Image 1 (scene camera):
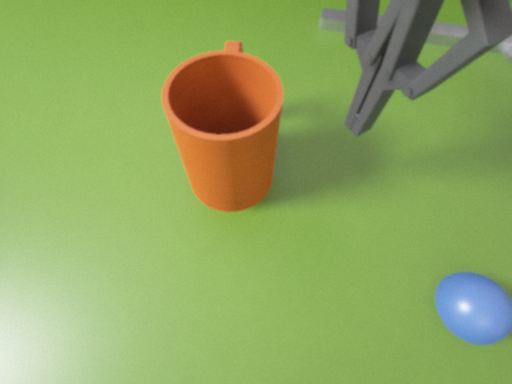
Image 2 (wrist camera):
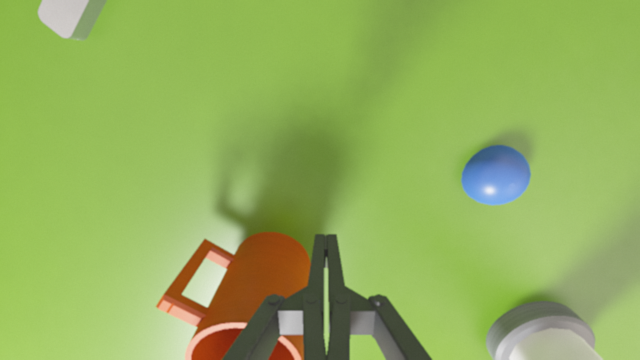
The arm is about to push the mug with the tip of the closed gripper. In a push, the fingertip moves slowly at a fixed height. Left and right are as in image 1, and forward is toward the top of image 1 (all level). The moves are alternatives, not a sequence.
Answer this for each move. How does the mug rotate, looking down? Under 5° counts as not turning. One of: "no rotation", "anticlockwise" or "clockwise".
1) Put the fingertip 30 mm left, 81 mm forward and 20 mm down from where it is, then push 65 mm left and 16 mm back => anticlockwise
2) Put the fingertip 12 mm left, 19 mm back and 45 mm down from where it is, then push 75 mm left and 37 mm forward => anticlockwise
